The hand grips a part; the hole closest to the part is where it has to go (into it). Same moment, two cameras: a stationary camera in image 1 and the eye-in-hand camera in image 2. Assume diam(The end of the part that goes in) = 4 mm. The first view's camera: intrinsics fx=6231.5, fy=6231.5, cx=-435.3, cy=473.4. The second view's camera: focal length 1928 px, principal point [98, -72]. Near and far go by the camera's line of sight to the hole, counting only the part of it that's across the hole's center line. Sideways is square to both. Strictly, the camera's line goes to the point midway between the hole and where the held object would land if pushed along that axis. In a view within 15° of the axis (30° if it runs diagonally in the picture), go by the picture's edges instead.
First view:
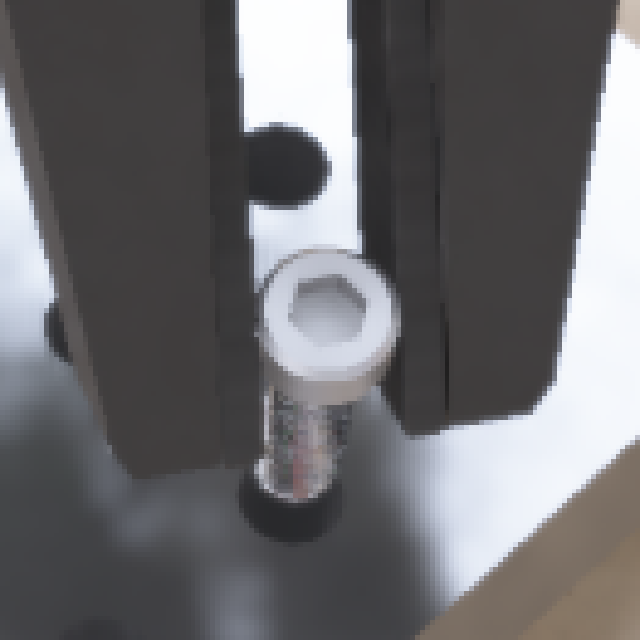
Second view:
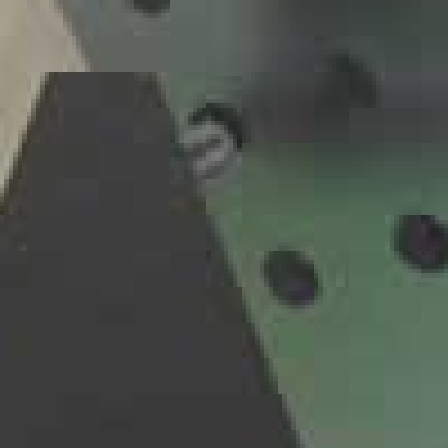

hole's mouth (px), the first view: [291, 496]
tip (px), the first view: [294, 461]
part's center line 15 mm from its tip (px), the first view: [320, 343]
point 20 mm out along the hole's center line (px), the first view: [334, 277]
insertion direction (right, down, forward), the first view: [0.01, 0.47, 0.88]
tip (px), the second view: [216, 146]
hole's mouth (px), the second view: [218, 131]
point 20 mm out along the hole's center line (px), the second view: [67, 250]
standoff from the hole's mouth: 1.7 mm
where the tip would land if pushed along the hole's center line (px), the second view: [227, 137]
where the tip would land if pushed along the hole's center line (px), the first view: [291, 479]

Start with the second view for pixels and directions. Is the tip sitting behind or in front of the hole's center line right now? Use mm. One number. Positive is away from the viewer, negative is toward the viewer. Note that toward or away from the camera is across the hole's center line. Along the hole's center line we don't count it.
-0.4

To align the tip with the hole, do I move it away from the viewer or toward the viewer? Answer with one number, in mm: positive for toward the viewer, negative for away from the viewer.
-0.4

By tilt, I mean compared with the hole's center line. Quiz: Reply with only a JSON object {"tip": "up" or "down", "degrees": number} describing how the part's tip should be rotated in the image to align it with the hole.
{"tip": "up", "degrees": 7.8}
